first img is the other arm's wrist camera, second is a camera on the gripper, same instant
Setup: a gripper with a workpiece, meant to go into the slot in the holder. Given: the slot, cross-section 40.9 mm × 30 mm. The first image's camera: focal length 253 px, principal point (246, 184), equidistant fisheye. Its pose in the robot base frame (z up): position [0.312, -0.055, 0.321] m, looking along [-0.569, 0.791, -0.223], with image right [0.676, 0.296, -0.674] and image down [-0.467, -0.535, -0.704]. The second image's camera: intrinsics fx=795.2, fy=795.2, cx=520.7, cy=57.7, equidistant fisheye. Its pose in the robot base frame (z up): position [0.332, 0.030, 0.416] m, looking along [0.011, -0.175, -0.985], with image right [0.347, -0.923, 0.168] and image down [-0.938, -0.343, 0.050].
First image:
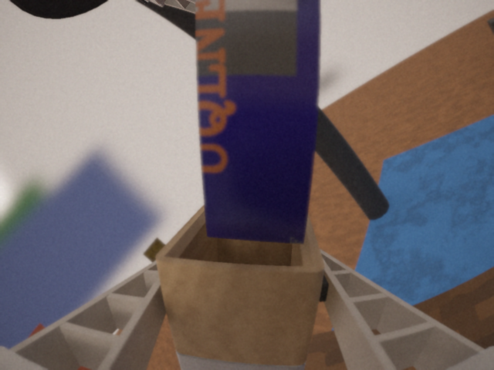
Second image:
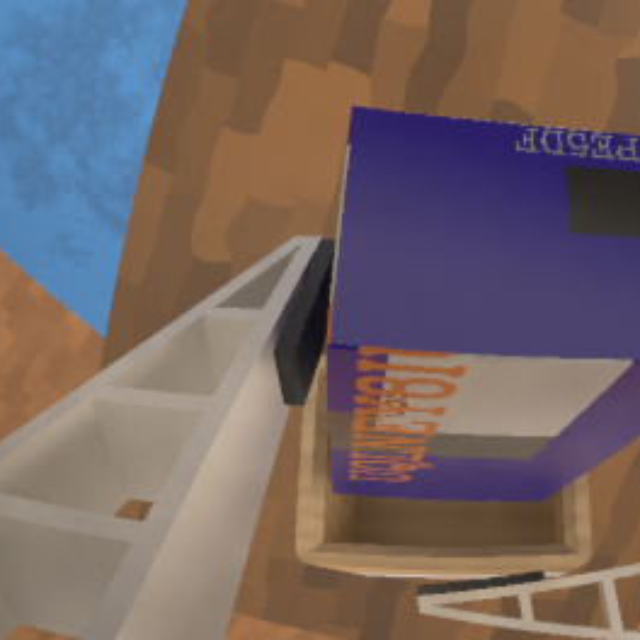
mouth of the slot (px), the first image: (248, 225)
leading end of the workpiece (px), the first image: (260, 206)
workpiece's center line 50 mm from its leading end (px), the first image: (263, 22)
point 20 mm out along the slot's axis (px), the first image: (248, 158)
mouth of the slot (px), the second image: (441, 461)
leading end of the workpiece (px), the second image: (438, 434)
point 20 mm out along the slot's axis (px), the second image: (430, 439)
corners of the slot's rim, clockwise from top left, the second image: (328, 377), (557, 377), (565, 543), (320, 541)
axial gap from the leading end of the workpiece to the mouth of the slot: 6.0 mm
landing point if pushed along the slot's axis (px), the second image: (441, 441)
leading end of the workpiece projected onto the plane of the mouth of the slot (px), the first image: (260, 225)

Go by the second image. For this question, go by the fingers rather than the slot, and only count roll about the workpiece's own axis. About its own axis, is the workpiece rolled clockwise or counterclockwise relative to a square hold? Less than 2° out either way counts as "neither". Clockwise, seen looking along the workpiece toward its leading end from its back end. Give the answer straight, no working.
neither

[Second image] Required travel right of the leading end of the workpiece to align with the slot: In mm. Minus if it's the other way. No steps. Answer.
0.2

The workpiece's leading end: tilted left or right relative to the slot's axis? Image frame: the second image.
left

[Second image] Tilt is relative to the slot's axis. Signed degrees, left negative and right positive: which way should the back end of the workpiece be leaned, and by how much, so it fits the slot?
-11°

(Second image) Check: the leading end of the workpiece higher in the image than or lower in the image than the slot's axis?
higher

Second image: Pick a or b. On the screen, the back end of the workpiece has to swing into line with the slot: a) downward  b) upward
a
